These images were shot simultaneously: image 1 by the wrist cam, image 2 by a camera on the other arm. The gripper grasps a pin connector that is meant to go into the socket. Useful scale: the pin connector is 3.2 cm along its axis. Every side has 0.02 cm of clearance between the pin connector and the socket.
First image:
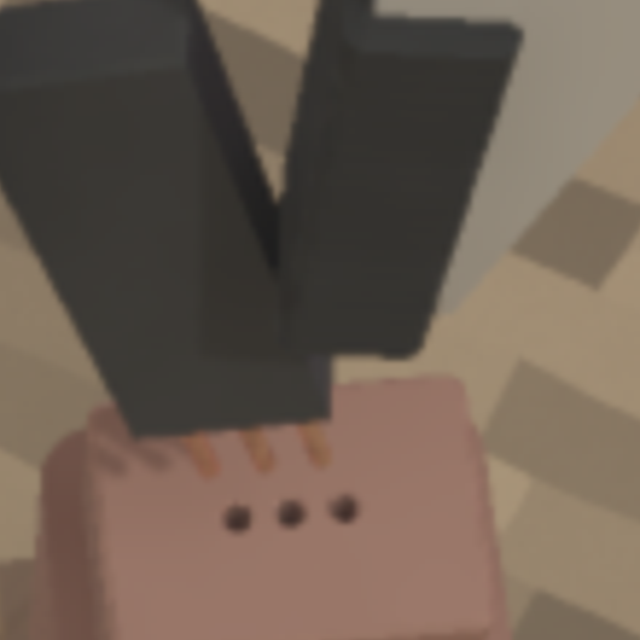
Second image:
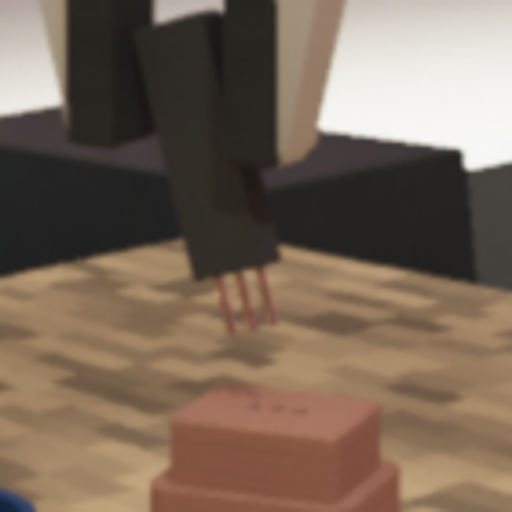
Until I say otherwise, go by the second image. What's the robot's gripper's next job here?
Swing the pin connector's back end 14 degrees right and 12 degrees closer to the camera, pivoting on its tip. Roll it 8 degrees counterclockwise, as seen from its back end. Shift the pin connector 2.5 mm right. Then push it straight in.
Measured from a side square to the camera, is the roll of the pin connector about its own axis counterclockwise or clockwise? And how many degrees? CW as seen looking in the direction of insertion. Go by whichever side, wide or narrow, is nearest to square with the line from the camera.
Can't tell exactly from this view: probably between 50 degrees clockwise and 22 degrees clockwise. I'd look again from closer, or from another side.
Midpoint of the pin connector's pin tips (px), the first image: (265, 463)
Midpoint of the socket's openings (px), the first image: (290, 512)
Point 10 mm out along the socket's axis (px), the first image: (315, 417)
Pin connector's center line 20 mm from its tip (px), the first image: (153, 220)
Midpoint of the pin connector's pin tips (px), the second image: (252, 330)
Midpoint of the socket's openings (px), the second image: (276, 408)
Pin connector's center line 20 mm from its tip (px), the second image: (205, 136)
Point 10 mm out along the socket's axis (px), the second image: (277, 312)
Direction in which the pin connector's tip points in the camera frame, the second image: [0.24, 0.97, 0.00]
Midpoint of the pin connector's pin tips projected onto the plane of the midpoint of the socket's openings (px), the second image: (252, 409)
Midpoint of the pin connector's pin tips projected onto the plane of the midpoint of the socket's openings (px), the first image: (248, 539)
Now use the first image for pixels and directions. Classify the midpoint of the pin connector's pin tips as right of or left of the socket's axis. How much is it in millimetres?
1.6 mm left
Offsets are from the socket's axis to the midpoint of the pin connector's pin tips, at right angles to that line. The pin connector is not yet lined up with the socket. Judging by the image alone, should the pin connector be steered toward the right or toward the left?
Toward the right
